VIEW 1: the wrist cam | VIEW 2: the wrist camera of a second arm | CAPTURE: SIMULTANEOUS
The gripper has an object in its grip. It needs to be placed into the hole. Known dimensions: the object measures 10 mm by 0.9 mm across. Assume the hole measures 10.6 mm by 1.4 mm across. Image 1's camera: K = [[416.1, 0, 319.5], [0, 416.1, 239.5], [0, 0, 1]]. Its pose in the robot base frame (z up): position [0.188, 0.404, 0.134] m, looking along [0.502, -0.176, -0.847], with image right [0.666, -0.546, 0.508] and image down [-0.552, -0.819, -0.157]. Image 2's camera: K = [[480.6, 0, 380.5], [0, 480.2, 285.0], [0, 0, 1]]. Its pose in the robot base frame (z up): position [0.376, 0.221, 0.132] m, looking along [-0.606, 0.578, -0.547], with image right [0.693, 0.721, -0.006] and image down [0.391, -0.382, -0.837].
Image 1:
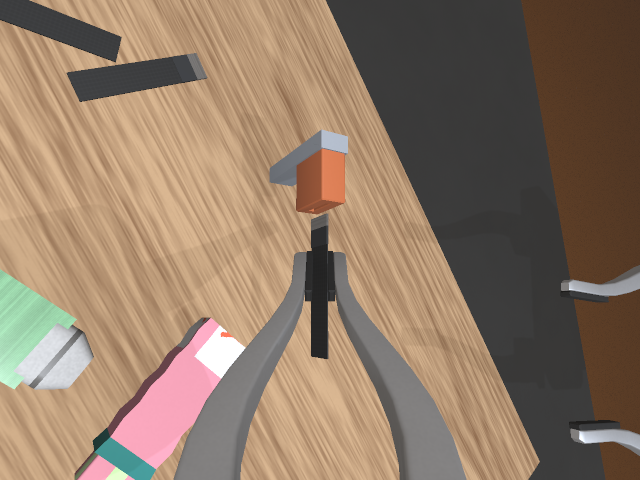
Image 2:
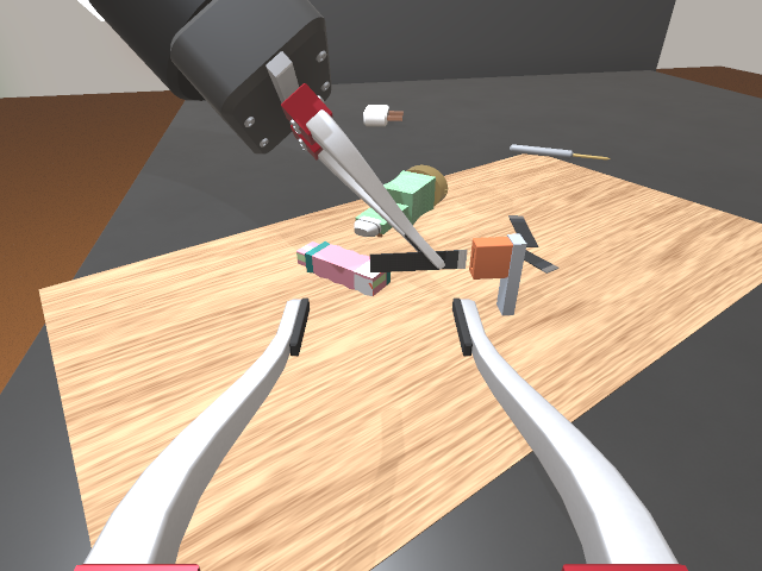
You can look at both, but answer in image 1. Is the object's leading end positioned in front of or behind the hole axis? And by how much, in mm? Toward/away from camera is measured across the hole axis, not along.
0 mm

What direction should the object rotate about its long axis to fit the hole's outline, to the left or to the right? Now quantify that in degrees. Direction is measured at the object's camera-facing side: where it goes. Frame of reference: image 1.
0 degrees

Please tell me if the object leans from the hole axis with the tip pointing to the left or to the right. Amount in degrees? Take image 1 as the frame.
0 degrees

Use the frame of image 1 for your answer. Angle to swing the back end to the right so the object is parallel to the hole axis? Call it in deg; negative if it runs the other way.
0

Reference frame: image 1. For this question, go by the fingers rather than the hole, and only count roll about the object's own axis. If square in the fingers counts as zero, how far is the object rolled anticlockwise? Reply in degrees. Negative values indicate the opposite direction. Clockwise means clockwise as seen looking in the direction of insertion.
-31
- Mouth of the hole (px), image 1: (319, 207)
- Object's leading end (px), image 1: (319, 216)
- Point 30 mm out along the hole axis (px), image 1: (319, 297)
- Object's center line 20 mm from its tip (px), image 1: (319, 276)
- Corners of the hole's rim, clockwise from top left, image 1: (310, 210), (326, 203), (329, 204), (313, 211)
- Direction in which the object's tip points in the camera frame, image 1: [0.00, -0.98, 0.18]
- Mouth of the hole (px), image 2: (472, 258)
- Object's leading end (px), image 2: (466, 259)
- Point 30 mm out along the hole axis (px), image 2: (409, 261)
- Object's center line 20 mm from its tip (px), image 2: (424, 261)
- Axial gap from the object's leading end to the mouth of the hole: 3 mm
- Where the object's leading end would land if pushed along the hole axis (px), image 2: (472, 258)
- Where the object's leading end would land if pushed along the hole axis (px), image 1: (319, 207)
